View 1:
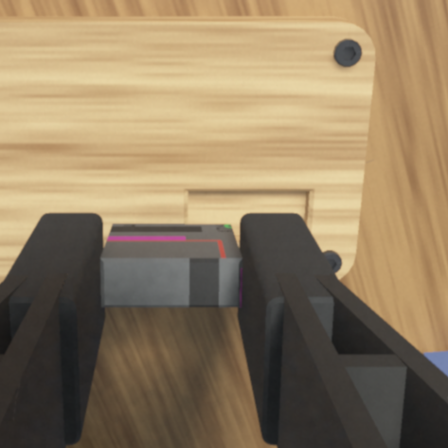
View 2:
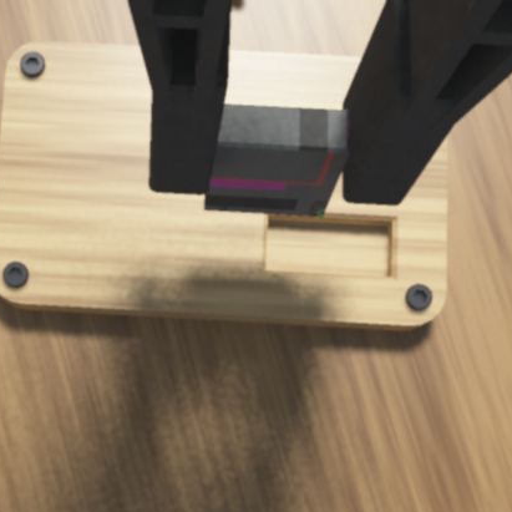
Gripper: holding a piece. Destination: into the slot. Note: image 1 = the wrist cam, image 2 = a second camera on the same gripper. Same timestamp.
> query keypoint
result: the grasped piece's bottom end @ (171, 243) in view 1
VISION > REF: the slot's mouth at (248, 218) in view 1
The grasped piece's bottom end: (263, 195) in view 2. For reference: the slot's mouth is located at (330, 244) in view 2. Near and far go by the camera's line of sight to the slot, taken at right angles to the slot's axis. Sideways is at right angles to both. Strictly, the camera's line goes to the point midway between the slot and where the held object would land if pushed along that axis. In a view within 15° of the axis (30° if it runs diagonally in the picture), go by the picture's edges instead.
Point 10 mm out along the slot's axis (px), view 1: (252, 238)
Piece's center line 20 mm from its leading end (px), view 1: (171, 275)
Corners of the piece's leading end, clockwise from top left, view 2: (207, 176), (319, 182), (319, 215), (206, 209)
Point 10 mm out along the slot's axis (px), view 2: (339, 232)
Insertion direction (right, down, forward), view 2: [0.01, 0.17, 0.99]
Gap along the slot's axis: 20.2 mm
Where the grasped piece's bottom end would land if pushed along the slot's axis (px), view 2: (251, 223)
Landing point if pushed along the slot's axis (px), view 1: (172, 203)
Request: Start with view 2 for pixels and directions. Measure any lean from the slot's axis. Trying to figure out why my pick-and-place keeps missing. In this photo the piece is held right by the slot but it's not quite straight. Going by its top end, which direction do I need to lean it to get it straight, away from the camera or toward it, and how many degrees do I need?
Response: Toward the camera, 9°
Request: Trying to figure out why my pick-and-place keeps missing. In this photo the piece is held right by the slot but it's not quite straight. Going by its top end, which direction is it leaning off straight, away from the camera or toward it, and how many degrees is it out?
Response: Away from the camera, 9°
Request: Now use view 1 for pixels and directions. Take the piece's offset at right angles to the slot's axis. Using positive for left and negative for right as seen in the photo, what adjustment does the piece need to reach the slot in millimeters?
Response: -15.0 mm
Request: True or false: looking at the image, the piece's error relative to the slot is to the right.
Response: False
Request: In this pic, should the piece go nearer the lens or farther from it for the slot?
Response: Farther
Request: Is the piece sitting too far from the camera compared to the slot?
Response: No
